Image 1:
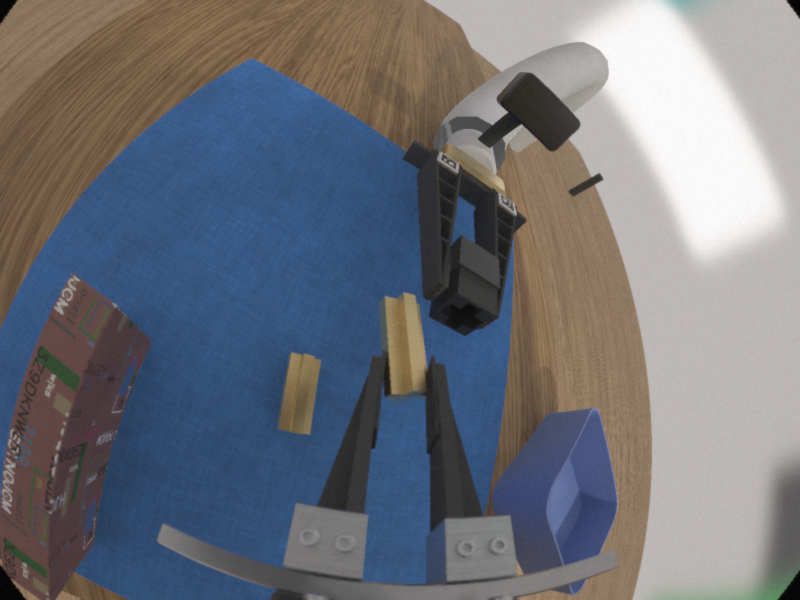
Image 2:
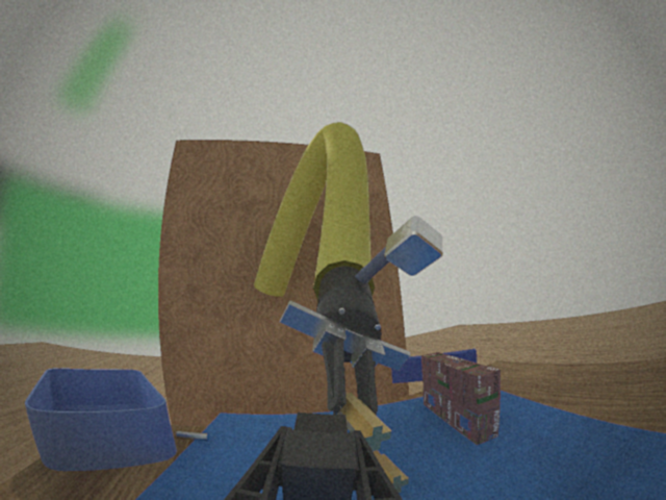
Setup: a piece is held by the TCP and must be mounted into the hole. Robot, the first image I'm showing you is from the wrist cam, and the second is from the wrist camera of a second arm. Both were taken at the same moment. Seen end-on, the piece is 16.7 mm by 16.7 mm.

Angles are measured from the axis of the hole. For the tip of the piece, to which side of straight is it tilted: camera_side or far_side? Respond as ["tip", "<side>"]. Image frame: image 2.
["tip", "far_side"]
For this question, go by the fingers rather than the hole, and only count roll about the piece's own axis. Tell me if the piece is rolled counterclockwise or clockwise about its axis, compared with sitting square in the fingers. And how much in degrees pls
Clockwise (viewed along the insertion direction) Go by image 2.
24° clockwise
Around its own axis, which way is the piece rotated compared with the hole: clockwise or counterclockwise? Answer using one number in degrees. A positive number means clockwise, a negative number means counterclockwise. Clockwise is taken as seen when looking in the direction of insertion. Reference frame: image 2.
1
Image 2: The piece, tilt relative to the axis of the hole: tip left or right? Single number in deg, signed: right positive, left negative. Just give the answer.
19
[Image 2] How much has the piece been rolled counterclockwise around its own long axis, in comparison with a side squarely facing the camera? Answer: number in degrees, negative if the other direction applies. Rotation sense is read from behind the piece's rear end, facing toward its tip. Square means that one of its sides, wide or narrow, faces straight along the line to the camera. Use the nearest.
35
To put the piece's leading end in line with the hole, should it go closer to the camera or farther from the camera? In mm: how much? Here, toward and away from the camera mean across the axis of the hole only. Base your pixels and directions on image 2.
12 mm closer
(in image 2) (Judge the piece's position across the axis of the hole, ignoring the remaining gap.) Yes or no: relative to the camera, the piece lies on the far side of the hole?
Yes
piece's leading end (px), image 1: x=399, y=303
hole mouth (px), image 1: x=462, y=317
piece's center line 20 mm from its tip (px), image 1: x=403, y=346
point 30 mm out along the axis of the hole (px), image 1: x=456, y=375
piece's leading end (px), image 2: x=376, y=438
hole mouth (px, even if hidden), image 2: x=320, y=431
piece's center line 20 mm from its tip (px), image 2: x=360, y=420
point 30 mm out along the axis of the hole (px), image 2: x=322, y=402
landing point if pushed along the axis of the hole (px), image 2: x=377, y=443
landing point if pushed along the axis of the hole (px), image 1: x=400, y=296
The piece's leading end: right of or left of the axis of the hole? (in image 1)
left
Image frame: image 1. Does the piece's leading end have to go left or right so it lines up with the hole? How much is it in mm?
28 mm right
